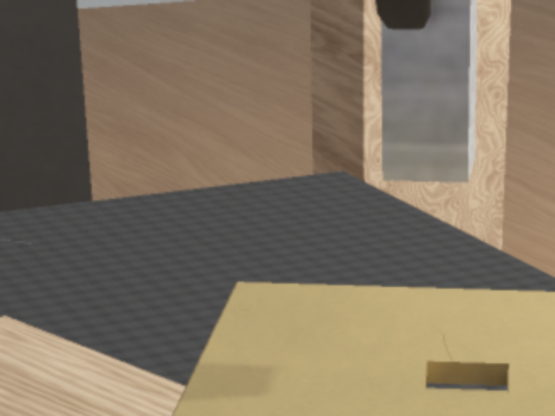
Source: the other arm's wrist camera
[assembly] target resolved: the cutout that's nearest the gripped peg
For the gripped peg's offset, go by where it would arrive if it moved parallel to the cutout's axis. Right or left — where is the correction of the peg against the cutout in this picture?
Right
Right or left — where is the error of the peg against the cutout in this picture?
Left
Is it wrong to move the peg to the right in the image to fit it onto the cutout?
No
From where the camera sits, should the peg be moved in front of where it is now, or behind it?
in front
